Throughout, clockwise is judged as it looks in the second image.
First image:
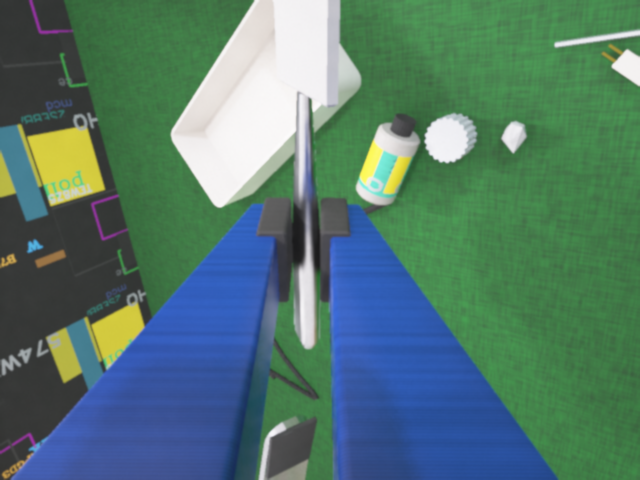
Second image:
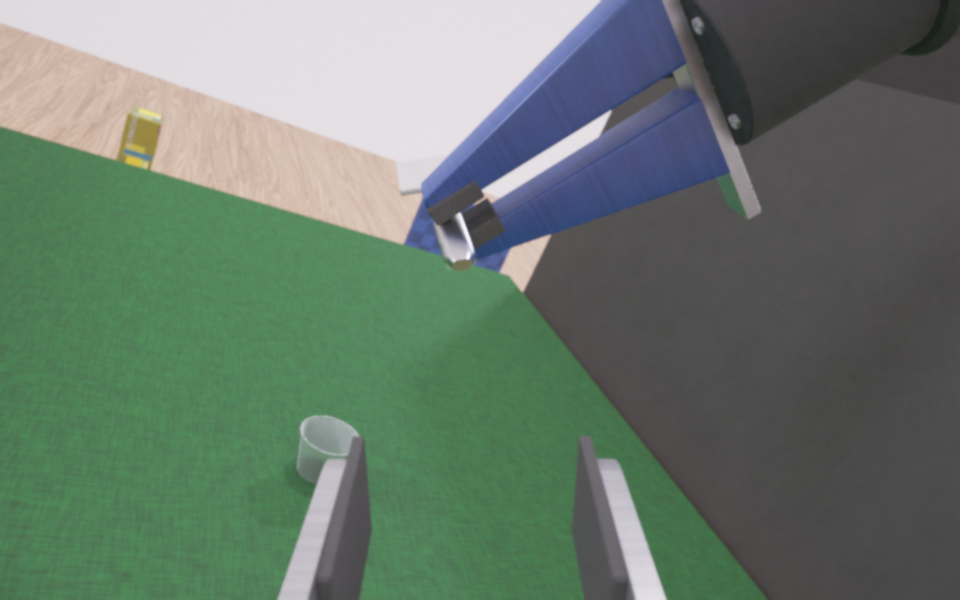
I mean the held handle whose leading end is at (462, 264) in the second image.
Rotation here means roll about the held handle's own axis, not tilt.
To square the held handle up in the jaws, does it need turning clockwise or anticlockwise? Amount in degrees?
anticlockwise, 24°

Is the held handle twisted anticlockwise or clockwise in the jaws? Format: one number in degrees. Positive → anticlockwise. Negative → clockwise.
-24
